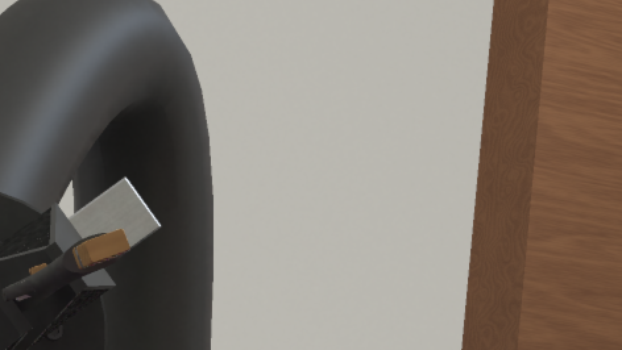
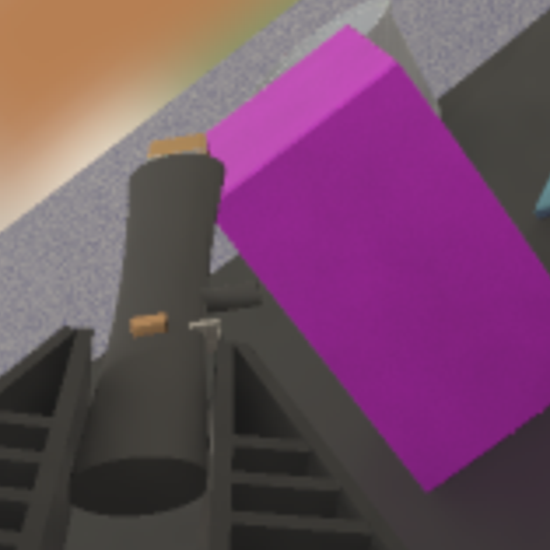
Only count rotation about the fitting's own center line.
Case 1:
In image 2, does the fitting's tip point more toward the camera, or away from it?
Away

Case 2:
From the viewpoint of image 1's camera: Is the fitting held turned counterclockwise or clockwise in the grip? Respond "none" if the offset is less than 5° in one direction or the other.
Clockwise

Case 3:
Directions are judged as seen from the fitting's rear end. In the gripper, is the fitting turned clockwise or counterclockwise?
Counterclockwise
